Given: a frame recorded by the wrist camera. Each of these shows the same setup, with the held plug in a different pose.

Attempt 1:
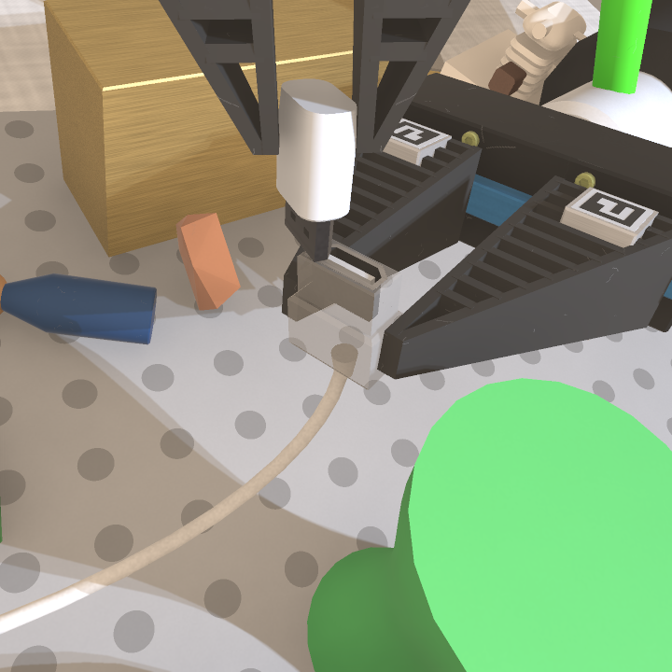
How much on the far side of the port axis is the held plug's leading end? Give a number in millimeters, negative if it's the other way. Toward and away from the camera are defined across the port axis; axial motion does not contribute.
6
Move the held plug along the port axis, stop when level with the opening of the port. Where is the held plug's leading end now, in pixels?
[309, 243]

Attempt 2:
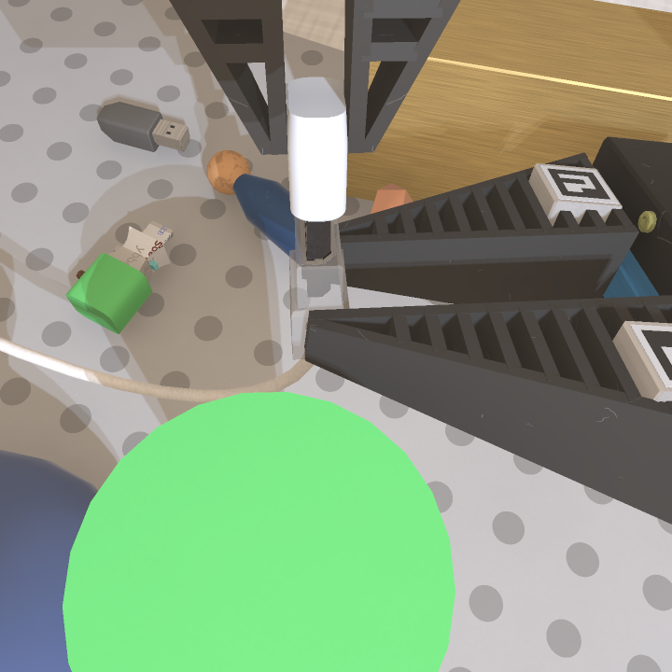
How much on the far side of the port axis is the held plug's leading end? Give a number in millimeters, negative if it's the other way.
0
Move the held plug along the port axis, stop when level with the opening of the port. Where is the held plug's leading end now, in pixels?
[317, 238]

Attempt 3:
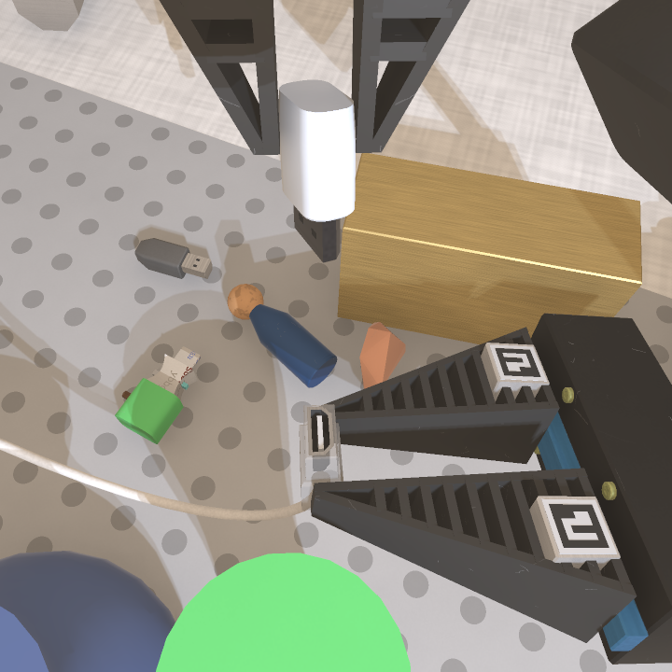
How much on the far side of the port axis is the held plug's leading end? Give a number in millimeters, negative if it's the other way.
-5
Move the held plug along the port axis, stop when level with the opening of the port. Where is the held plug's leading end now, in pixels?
[320, 444]

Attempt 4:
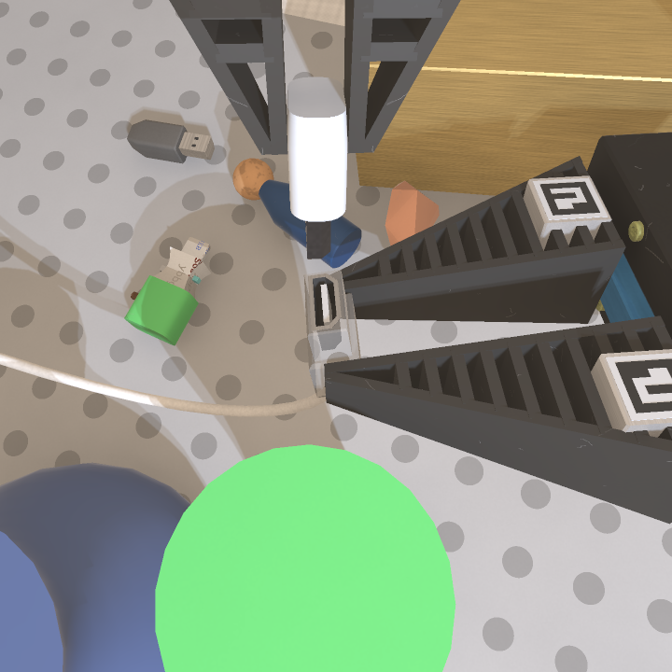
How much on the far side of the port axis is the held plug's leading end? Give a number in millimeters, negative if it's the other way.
-2
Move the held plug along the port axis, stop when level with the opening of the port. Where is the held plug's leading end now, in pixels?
[332, 306]
